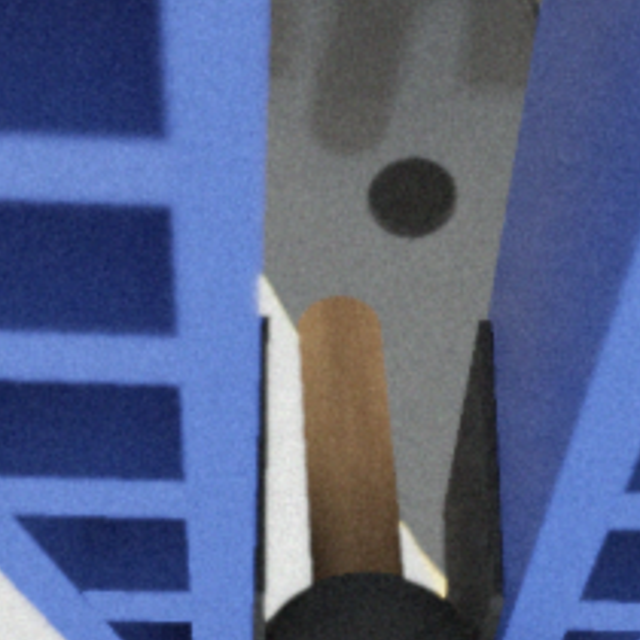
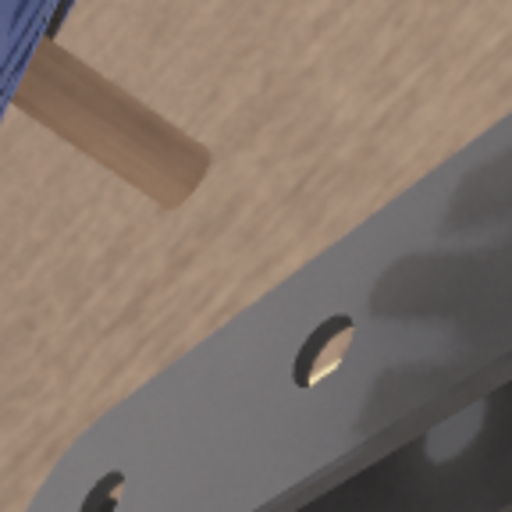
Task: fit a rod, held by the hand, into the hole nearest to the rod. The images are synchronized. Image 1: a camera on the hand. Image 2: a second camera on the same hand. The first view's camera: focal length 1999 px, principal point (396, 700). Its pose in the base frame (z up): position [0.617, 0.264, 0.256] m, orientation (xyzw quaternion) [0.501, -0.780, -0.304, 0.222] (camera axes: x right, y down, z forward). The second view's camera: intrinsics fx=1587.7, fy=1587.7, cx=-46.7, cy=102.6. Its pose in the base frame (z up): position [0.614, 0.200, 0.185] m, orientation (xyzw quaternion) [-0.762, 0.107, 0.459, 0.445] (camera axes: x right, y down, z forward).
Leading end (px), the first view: (338, 331)
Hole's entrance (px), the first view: (412, 198)
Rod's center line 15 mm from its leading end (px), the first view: (350, 478)
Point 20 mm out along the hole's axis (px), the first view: (427, 361)
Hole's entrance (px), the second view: (322, 350)
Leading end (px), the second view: (188, 179)
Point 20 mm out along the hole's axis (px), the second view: (112, 196)
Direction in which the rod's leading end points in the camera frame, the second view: [0.82, 0.55, 0.17]
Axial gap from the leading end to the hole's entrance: 15.0 mm
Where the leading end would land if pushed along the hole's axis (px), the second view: (339, 291)
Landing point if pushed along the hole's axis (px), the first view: (334, 211)
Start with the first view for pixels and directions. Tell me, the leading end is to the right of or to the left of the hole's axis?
Left
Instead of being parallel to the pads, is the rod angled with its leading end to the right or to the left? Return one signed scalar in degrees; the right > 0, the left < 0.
-1
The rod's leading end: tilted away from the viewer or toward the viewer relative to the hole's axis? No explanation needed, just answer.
Toward
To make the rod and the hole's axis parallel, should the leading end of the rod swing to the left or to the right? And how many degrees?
1 degree right
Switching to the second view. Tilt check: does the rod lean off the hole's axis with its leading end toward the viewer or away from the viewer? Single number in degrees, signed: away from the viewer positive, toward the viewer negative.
-1
